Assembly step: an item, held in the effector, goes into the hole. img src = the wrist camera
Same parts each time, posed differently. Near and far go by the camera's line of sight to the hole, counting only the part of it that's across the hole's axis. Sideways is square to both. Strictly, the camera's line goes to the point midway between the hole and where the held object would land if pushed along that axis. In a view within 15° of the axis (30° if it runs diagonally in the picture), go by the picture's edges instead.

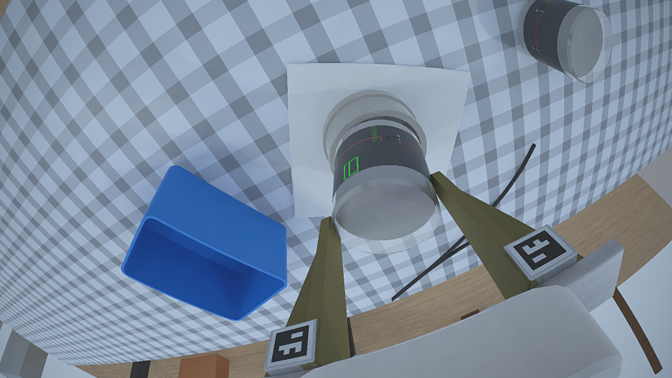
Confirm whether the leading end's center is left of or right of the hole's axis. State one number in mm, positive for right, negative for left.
-1
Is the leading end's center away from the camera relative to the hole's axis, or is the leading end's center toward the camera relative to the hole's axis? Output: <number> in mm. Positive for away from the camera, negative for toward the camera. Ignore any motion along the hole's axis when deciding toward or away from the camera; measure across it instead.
-4
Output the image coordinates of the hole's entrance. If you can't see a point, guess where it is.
[379, 156]
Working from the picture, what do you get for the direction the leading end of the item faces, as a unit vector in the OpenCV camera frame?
[0.04, -0.66, 0.75]

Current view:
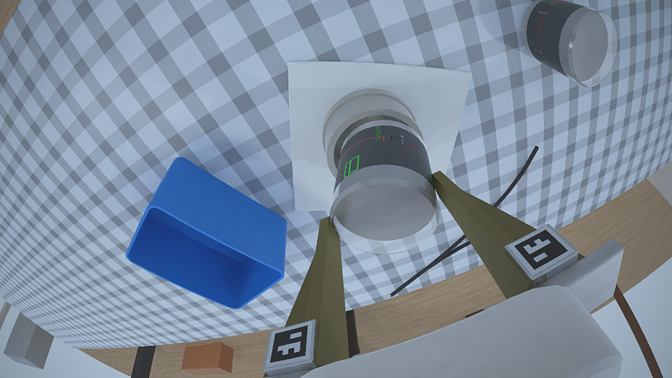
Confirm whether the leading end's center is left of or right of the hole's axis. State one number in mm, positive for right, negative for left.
4
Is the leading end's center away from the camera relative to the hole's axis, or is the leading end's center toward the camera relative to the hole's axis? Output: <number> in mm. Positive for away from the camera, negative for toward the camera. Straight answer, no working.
-3
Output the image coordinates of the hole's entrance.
[376, 154]
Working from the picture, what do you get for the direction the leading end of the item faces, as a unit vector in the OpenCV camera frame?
[0.12, -0.66, 0.75]

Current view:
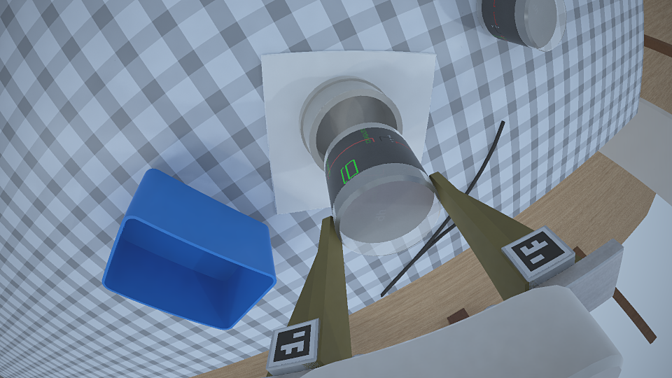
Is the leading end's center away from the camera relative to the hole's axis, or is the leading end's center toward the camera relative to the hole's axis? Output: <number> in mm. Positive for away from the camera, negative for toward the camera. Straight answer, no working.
8
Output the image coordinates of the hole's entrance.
[358, 137]
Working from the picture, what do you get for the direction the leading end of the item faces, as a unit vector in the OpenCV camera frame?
[-0.12, -0.61, 0.78]

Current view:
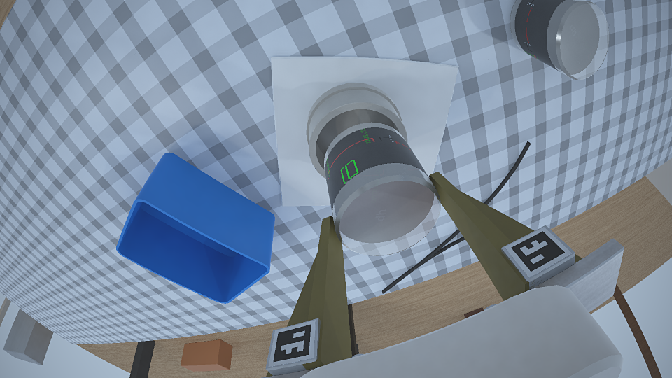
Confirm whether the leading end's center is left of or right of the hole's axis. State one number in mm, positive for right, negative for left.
3
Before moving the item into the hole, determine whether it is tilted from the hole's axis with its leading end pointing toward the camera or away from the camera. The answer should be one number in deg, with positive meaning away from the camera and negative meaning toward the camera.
0
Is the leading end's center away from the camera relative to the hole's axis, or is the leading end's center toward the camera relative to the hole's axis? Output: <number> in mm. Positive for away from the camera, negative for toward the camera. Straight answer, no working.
3
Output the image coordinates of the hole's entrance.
[359, 148]
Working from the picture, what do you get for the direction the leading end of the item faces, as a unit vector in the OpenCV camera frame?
[-0.12, -0.61, 0.78]

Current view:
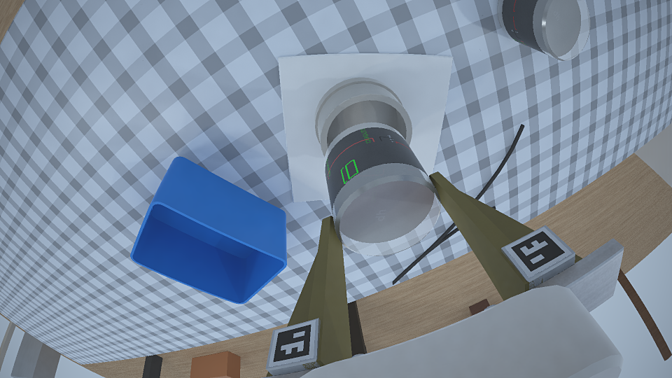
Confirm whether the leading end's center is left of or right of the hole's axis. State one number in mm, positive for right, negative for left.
-7
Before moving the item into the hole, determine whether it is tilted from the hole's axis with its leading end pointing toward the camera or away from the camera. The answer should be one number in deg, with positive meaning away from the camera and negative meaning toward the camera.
0
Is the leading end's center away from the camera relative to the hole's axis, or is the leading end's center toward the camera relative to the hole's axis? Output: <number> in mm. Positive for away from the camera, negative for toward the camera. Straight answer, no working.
0
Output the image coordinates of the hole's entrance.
[367, 138]
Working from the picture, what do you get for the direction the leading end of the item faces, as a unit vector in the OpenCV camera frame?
[-0.12, -0.61, 0.78]

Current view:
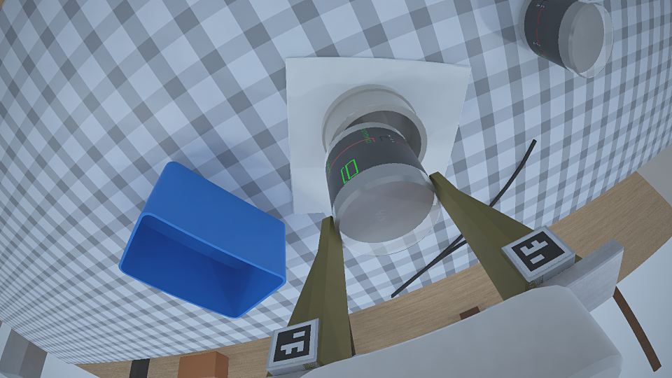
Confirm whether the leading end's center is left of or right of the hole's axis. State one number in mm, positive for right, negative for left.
-10
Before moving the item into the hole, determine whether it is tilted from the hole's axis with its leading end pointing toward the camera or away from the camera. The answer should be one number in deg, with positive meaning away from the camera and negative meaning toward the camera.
0
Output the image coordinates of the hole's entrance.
[379, 151]
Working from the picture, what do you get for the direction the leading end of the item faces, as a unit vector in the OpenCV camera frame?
[-0.11, -0.62, 0.78]

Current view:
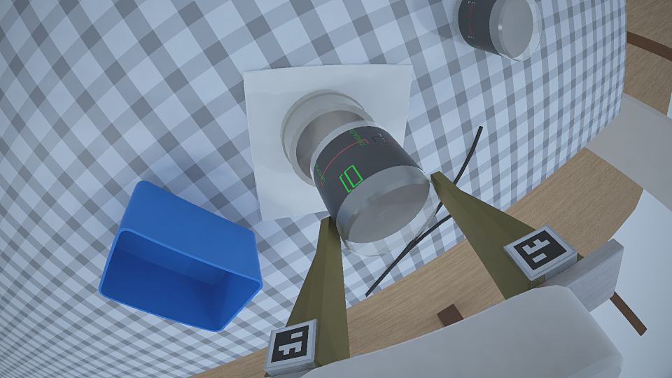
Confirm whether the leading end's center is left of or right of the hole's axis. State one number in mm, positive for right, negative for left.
5
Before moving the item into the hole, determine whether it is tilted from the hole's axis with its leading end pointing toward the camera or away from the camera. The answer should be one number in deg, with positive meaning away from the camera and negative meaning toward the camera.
-9
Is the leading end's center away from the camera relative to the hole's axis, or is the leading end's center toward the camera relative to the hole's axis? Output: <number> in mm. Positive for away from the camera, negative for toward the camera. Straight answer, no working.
-5
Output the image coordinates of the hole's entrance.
[336, 149]
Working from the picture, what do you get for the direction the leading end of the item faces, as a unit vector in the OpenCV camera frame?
[-0.34, -0.64, 0.69]

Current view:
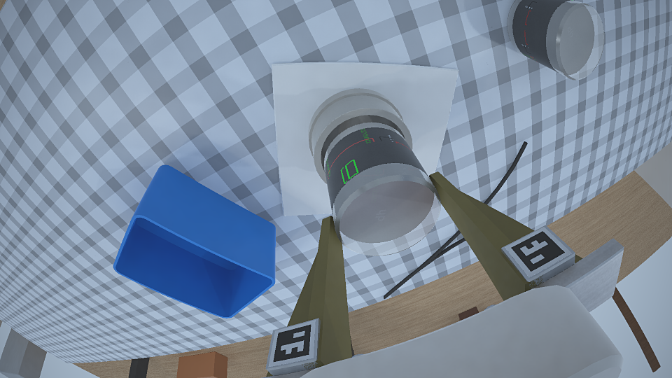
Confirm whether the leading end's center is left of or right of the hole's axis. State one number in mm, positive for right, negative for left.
0
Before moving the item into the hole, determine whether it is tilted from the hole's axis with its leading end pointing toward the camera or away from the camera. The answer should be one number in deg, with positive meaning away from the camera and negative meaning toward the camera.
0
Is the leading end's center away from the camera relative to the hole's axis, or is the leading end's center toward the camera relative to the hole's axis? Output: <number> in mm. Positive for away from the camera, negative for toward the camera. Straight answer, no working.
0
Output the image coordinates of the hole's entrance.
[364, 155]
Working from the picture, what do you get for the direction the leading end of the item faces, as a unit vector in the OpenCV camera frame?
[-0.12, -0.61, 0.78]
